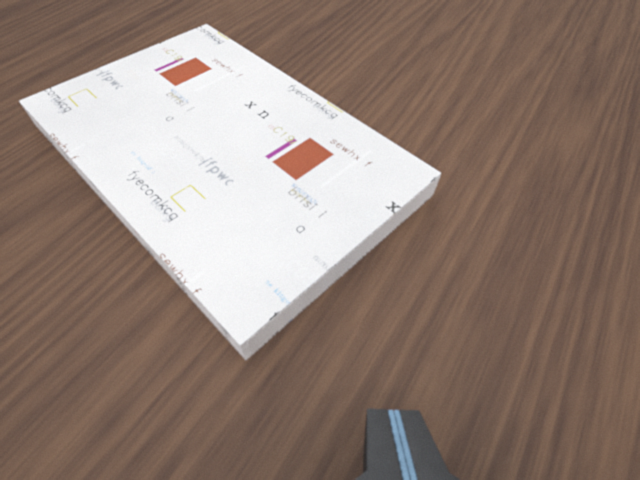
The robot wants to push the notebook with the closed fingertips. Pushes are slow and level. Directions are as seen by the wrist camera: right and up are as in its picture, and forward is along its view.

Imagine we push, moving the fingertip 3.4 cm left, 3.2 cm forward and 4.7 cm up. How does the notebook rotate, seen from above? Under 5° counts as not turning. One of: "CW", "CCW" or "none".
none
